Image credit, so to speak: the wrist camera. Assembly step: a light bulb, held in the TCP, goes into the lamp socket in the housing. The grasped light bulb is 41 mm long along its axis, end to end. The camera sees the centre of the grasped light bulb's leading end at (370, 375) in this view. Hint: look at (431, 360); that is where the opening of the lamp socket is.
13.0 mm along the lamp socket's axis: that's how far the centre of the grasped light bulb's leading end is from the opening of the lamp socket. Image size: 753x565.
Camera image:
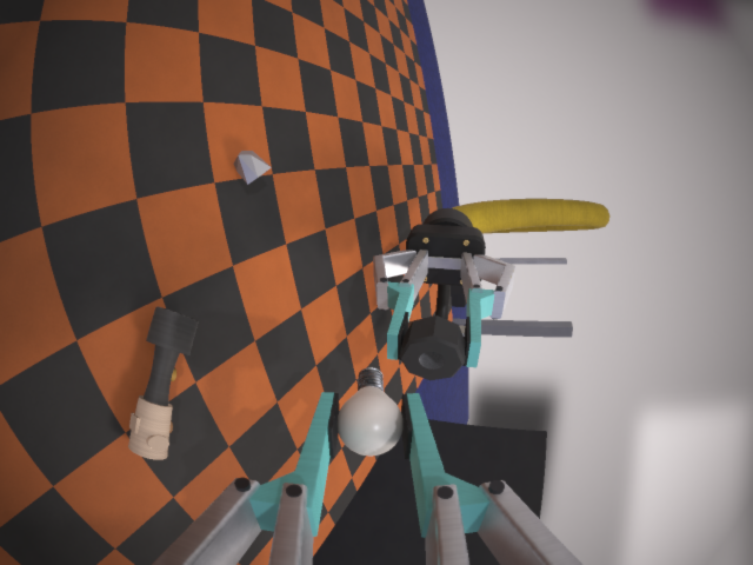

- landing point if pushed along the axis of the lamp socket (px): (376, 355)
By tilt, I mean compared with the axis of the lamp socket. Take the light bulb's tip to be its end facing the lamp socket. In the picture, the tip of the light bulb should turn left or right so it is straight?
right
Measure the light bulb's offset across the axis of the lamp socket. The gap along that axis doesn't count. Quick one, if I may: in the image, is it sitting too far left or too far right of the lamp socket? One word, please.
left
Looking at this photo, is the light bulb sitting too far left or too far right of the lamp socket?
It's sitting too far left.
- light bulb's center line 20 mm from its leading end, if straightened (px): (359, 409)
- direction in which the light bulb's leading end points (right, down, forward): [-0.01, -0.52, 0.85]
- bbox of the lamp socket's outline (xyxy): [419, 351, 444, 369]
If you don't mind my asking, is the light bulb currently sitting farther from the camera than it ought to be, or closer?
farther
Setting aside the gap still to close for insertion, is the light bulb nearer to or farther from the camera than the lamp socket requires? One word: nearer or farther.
farther
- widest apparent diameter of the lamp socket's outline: 26 px
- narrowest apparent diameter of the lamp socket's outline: 17 px
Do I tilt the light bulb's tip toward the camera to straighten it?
Yes.
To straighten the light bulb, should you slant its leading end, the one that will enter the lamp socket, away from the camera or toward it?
toward
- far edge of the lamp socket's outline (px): (429, 368)
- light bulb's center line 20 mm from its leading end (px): (370, 408)
